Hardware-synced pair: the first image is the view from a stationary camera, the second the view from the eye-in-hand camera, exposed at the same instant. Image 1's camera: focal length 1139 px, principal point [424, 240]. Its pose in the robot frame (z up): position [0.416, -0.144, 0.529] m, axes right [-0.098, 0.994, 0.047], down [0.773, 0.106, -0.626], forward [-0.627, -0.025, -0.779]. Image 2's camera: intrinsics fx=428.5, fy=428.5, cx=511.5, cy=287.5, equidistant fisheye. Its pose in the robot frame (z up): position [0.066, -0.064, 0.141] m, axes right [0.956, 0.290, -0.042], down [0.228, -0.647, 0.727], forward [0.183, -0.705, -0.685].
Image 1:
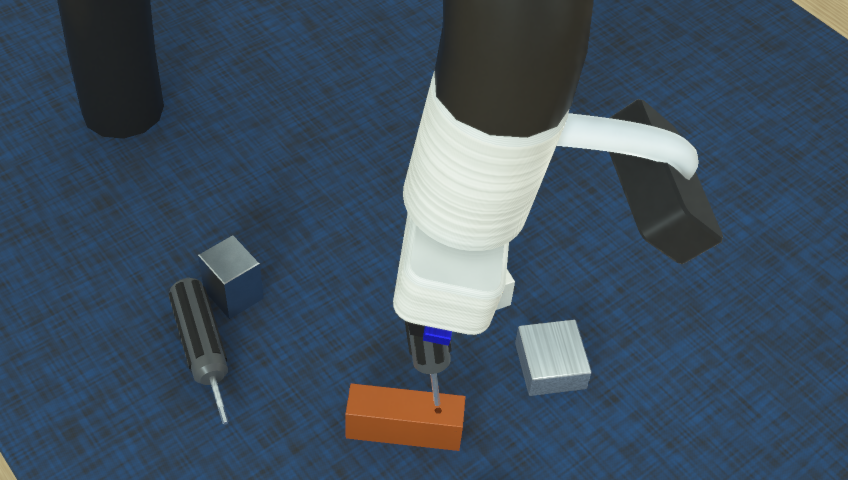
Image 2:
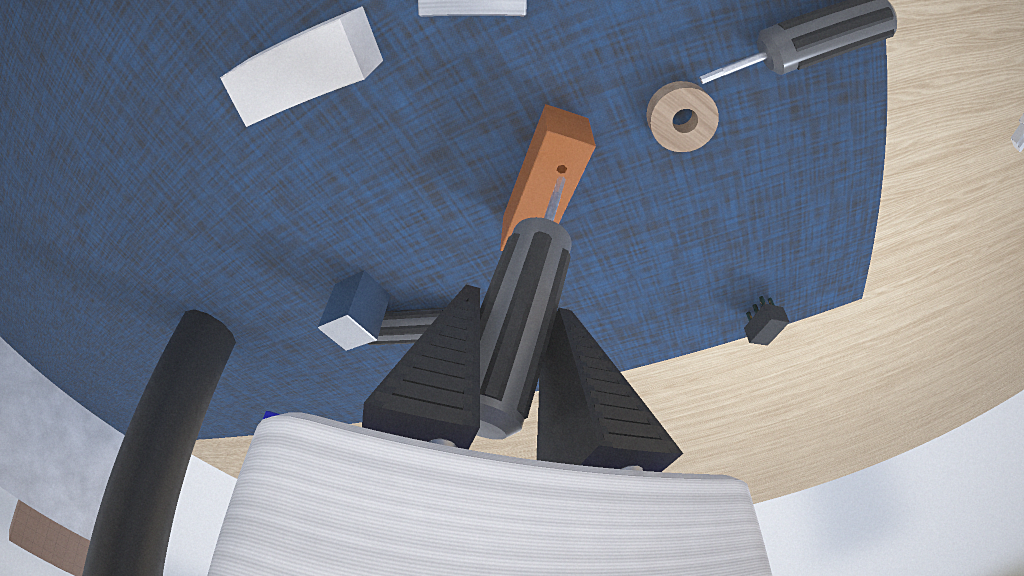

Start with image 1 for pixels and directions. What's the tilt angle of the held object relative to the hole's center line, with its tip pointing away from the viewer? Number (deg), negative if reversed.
-11
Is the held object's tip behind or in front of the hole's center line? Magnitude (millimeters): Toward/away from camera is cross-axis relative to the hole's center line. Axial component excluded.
0 mm
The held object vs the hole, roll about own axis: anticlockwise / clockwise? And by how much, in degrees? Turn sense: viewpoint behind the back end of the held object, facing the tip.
Can't tell exactly from this view: somewhere between 13° clockwise and 18° anticlockwise. A closer look or another angle would help.
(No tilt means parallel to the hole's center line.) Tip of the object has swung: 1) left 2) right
2
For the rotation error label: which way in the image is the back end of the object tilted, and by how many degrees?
Left, 9°
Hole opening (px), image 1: [438, 410]
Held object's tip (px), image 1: [437, 404]
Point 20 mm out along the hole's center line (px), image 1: [440, 390]
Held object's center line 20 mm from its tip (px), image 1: [434, 378]
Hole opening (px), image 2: [561, 169]
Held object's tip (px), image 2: [561, 179]
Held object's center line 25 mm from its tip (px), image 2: [547, 222]
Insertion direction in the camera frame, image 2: [0.04, -0.73, 0.68]
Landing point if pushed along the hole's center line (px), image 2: [560, 171]
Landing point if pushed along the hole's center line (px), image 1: [436, 410]
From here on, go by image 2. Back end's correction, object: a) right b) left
a
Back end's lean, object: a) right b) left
b
